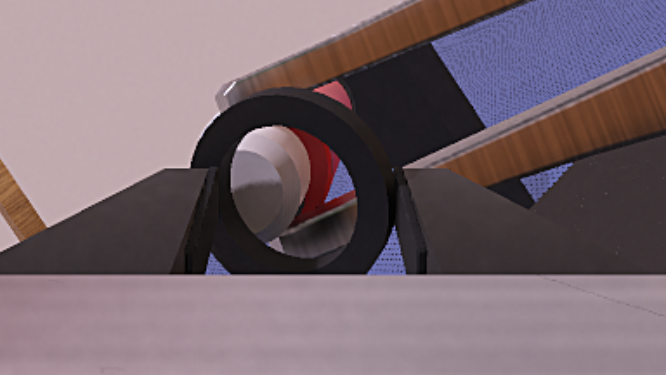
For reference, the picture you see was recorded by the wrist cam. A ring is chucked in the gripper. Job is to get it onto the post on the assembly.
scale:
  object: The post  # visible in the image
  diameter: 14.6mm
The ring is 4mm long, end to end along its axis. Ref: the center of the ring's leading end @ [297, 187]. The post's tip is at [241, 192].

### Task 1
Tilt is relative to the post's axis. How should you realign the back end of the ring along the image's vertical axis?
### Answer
Tilt it up
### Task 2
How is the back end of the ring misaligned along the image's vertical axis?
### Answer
Tilted down
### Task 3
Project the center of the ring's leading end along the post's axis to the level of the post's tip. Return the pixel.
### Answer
[300, 181]
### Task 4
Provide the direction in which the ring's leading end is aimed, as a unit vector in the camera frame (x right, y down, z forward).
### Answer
[0.34, -0.13, 0.93]
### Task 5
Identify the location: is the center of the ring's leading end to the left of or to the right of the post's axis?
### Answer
Right
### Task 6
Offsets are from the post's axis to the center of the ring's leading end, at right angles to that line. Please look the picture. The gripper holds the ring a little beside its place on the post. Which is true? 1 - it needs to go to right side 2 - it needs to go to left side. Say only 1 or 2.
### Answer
2
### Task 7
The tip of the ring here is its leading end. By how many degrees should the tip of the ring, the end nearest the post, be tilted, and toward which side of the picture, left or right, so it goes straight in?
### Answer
15° to the left
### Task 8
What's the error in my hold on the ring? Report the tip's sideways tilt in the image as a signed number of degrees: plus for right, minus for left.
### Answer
15°
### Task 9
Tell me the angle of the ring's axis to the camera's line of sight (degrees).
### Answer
29 deg
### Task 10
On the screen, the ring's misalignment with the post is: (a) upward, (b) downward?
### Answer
(a) upward
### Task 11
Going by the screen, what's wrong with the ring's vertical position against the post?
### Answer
It's high
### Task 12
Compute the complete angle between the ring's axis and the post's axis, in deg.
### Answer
18 deg
